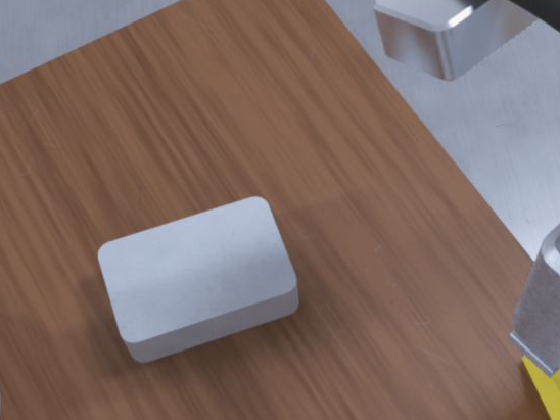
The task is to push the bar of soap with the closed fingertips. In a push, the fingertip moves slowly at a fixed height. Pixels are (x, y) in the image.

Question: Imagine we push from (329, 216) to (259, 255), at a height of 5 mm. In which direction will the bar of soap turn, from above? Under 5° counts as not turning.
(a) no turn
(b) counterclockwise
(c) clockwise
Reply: a

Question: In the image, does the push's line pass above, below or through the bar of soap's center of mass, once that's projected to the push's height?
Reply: Through it

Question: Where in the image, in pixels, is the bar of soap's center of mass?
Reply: (200, 278)

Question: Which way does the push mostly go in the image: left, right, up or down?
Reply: left
